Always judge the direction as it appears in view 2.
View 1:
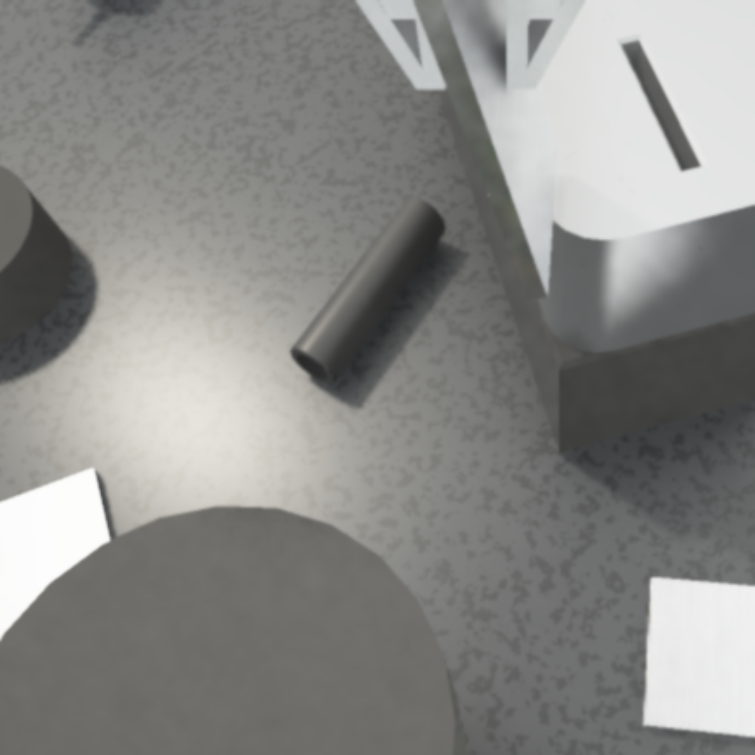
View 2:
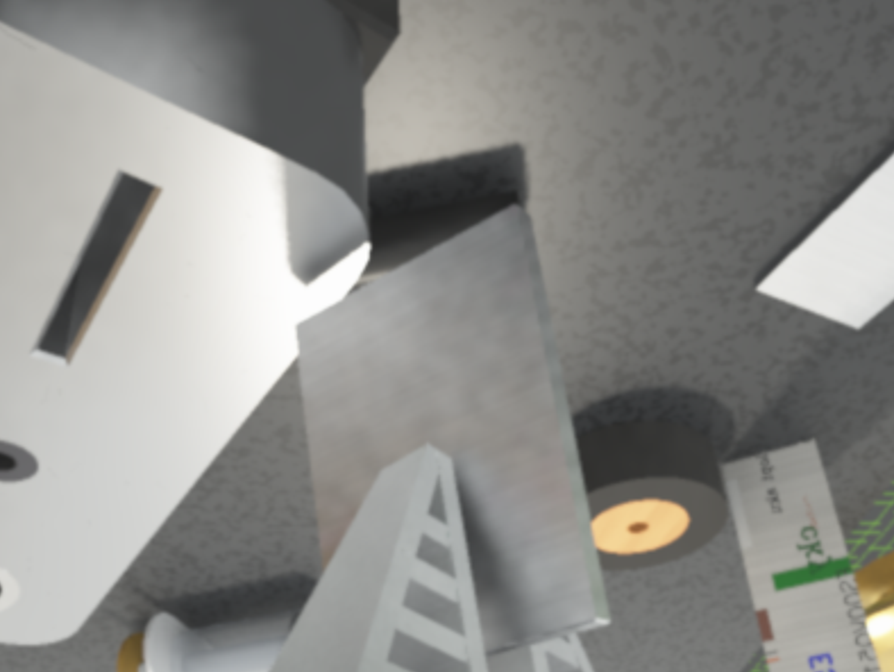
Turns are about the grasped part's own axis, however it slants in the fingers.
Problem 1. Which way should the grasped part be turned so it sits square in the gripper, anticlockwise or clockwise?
Anticlockwise
